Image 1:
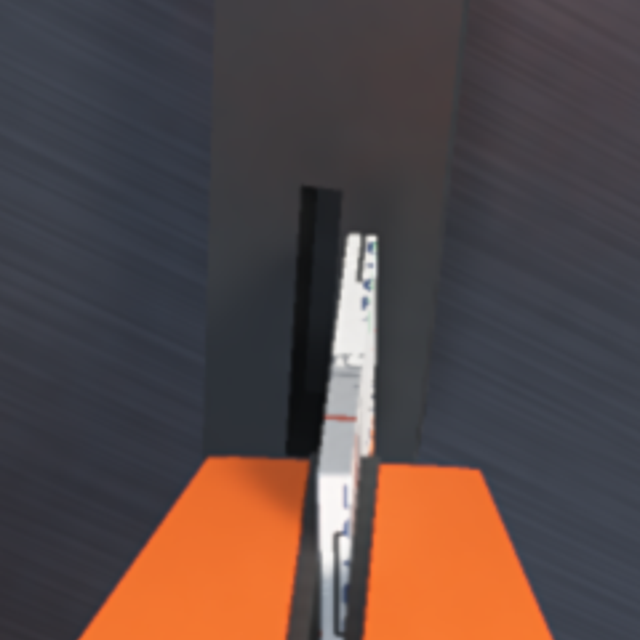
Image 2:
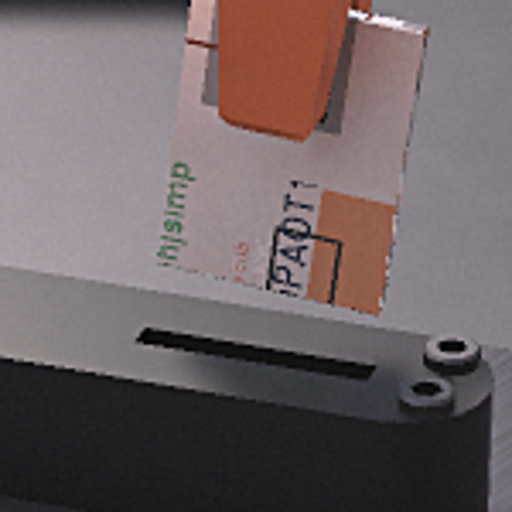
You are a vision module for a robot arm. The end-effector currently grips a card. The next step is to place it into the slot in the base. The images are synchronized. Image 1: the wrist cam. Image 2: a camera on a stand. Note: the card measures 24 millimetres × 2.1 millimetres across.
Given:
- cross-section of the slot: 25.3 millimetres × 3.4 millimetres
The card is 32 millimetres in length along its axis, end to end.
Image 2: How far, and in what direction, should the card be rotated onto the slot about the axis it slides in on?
3.3 degrees clockwise
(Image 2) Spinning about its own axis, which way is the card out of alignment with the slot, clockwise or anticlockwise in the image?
It's out anticlockwise.
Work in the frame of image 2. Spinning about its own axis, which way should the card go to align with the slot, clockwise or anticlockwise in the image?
It should go clockwise.
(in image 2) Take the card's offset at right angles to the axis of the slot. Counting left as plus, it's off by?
-1.4 mm
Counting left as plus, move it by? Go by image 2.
1.4 mm
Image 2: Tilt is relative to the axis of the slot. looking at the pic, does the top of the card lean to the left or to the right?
right
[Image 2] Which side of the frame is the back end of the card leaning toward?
Right
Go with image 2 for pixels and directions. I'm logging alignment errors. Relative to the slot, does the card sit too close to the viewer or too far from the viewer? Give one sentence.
It sits too far from the viewer.
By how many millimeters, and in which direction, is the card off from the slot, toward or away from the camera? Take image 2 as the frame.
4.6 mm away from the camera
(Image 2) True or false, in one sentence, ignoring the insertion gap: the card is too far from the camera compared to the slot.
True, it is too far from the camera.
